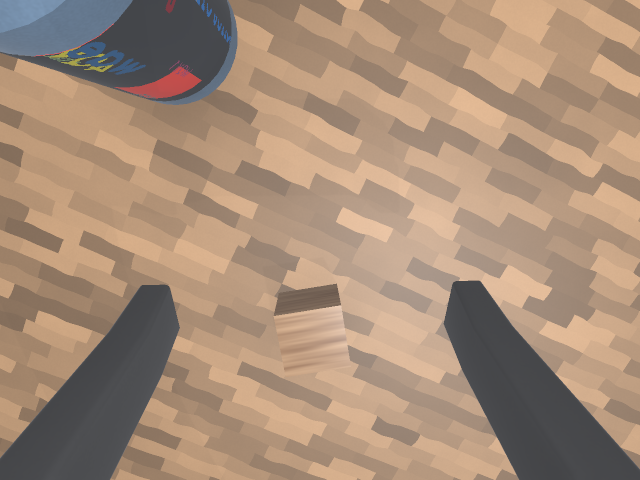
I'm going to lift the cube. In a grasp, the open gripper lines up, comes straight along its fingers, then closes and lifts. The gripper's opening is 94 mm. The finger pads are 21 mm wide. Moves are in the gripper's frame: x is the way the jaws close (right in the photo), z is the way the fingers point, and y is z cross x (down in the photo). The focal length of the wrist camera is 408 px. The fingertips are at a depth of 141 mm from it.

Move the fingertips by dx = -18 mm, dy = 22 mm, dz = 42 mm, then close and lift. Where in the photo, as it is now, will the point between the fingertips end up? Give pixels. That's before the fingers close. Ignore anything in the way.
(274, 281)

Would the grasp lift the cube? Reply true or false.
false

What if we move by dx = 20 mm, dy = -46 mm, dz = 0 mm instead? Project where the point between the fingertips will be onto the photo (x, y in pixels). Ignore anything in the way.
(380, 183)
